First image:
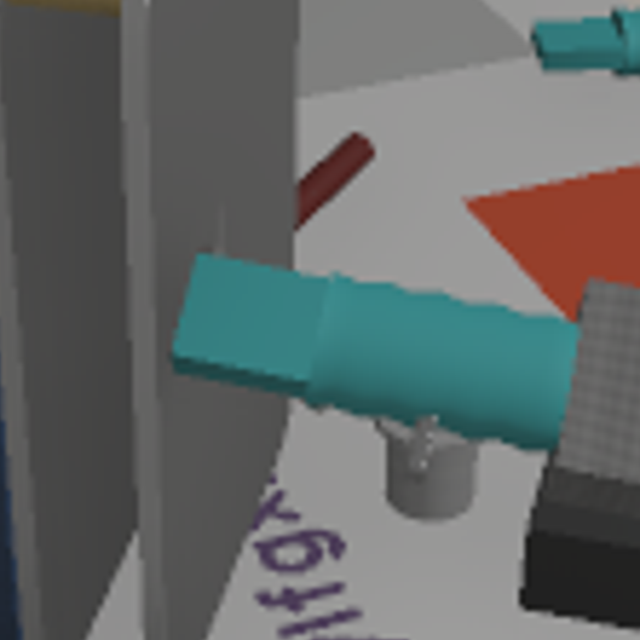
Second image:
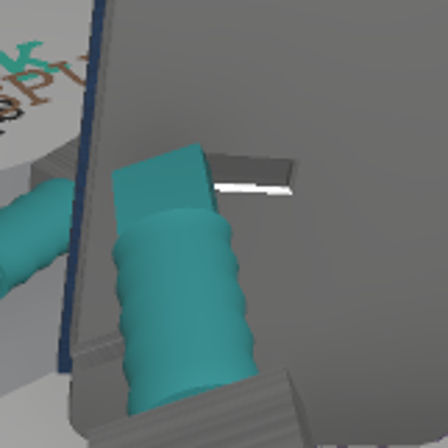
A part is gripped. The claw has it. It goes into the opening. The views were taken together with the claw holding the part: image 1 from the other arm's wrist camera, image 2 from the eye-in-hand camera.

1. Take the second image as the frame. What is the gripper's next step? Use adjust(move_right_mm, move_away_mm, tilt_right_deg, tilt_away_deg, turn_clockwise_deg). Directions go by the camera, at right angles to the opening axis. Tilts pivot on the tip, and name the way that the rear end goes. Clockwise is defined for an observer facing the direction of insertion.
adjust(13.9, 4.7, -2, -7, 27)
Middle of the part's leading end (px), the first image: (184, 312)
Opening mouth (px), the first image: (207, 259)
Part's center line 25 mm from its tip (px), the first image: (373, 349)
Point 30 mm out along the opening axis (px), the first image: (425, 289)
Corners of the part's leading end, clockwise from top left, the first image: (196, 255), (197, 273), (171, 369), (171, 352)
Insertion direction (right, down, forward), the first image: [-0.97, -0.15, 0.18]
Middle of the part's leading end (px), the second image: (160, 166)
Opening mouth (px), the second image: (245, 174)
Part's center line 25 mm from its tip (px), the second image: (177, 278)
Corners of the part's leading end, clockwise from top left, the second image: (113, 170), (197, 142), (206, 162), (124, 189)
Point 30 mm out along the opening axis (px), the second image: (268, 293)
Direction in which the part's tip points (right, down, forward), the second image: [-0.20, -0.64, 0.74]
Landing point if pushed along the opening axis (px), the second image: (160, 163)
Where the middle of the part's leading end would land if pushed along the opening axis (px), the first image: (177, 311)
